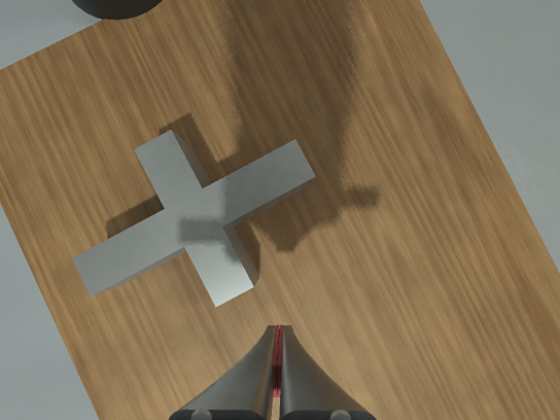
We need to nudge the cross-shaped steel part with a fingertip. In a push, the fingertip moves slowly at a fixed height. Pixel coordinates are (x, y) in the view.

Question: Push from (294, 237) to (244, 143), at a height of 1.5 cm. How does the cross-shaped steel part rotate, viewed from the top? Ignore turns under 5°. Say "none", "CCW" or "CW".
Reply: CCW
